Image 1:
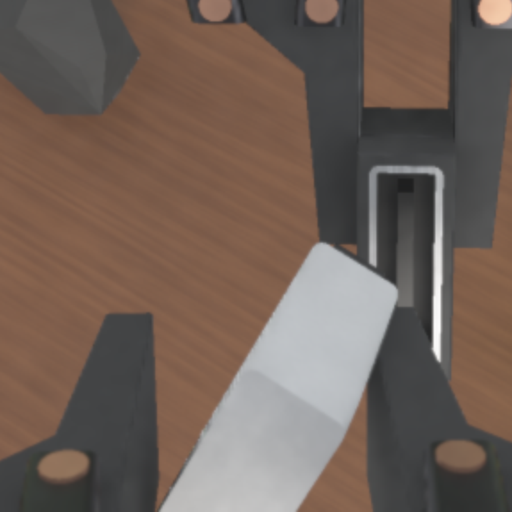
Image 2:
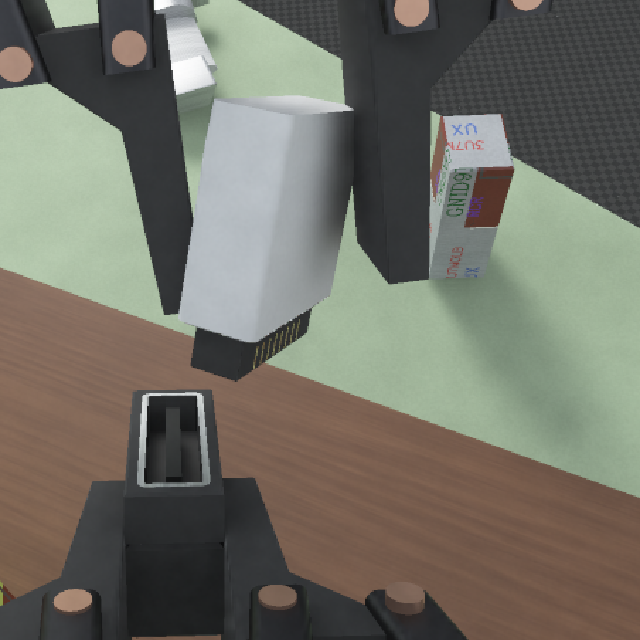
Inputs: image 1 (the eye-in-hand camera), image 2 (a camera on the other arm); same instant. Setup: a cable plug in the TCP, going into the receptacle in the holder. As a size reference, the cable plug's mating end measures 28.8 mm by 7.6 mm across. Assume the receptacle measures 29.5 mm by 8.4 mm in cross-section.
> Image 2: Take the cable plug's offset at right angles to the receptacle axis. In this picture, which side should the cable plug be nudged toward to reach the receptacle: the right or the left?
It should be nudged toward the left.

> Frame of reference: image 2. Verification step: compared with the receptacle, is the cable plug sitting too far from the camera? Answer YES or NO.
YES

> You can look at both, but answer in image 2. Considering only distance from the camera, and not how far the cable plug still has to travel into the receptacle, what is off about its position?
It is too far from the camera

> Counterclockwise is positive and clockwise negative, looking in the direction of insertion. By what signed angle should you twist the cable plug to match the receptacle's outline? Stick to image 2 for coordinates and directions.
+29°

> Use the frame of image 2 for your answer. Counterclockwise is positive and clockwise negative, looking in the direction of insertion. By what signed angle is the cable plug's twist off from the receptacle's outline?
-29°

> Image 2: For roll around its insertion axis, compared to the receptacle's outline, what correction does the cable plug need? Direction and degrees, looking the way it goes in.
Counterclockwise 29°

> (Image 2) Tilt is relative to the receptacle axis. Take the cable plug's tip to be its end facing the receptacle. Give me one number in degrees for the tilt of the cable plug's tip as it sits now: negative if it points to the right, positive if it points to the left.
+9°

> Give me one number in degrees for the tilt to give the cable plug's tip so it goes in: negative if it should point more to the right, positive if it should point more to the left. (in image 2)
-9°

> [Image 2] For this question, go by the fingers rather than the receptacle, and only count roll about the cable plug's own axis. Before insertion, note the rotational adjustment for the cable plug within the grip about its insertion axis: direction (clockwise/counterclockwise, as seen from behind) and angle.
Counterclockwise, 29°

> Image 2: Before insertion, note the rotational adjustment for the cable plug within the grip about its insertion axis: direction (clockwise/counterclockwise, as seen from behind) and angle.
Counterclockwise, 29°
